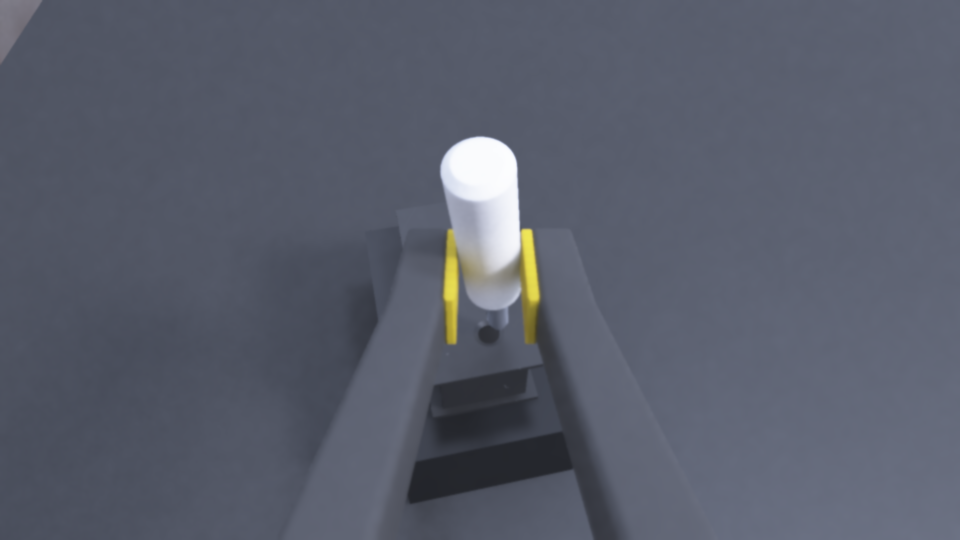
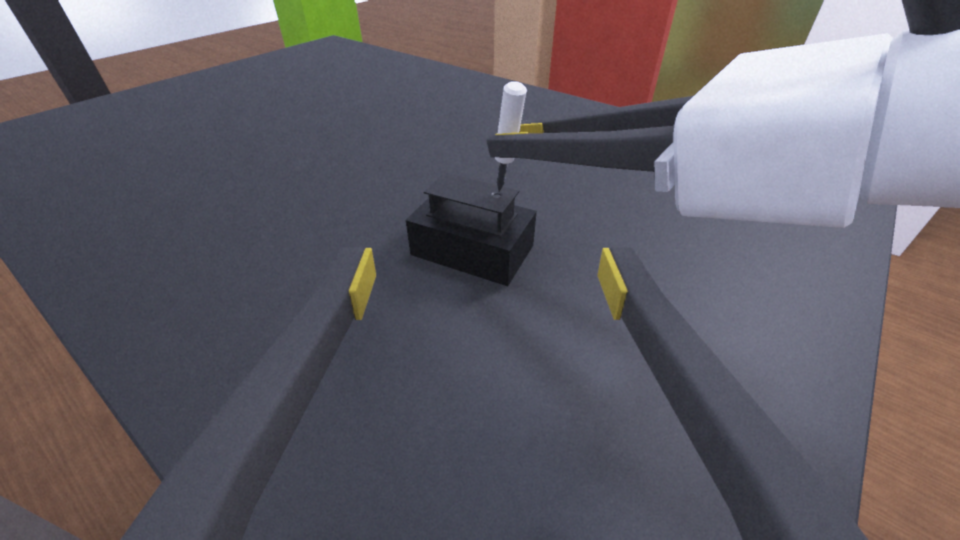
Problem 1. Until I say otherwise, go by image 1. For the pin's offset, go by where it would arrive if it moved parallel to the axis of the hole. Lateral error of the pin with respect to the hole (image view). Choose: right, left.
Right

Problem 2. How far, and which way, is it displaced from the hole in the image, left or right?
3.1 mm right

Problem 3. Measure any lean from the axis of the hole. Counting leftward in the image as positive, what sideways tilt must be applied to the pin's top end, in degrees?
-4°

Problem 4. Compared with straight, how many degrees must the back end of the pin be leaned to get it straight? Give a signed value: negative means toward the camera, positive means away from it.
+10°
